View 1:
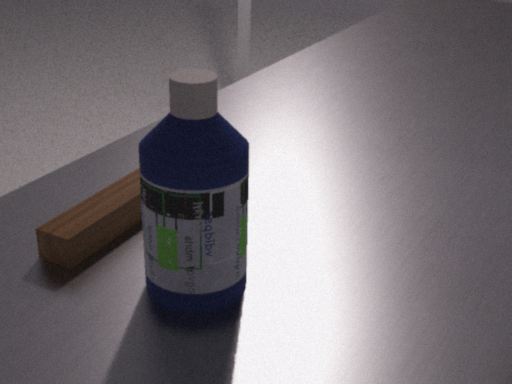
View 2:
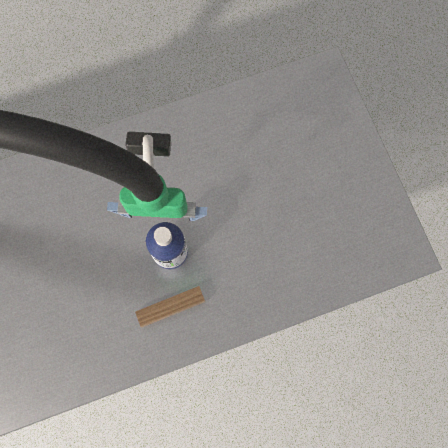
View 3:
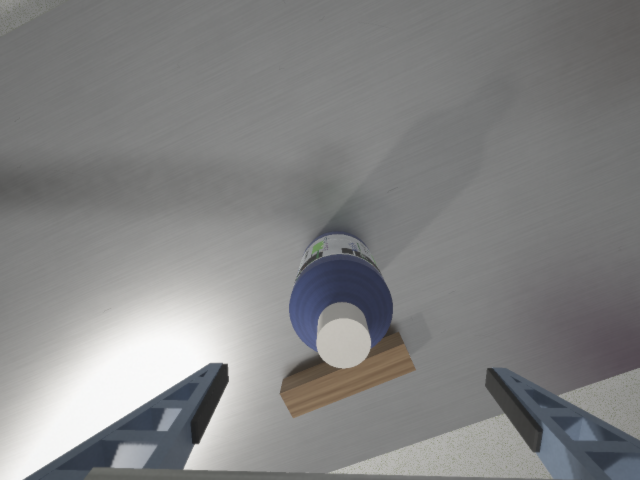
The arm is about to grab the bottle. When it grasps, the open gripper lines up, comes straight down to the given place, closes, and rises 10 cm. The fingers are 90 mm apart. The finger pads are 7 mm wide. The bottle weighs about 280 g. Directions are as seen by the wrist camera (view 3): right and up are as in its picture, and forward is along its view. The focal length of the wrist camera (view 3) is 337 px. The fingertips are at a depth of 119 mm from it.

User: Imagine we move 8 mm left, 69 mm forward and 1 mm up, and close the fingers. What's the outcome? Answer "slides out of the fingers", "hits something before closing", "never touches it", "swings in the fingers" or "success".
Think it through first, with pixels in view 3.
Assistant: Open fingertips: (247, 322) and (408, 325)
Their height above the table: 127 mm
Way in: clear.
The fingers overlap it by 15 mm from their tips.
Width at the pads: 28 mm
Once gripped, the pads press on it head-on.
Weight: about 280 g
Center of mass: (338, 287), 4 mm horizontally from the middle of where it's gripped
The pads can hold that.
Answer: success

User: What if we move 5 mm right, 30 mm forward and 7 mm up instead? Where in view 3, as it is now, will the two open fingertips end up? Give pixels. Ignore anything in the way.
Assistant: (257, 329) and (462, 332)

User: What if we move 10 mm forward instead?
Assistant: (236, 361) and (471, 365)

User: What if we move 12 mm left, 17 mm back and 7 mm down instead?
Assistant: (173, 415) and (471, 421)

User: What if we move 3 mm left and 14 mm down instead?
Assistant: (221, 412) and (477, 418)

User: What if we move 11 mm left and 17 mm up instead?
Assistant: (197, 325) and (453, 328)

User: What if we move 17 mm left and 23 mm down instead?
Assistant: (182, 437) and (437, 443)

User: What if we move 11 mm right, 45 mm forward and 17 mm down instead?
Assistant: (276, 370) and (463, 374)

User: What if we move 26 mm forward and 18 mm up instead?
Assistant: (245, 305) and (455, 308)
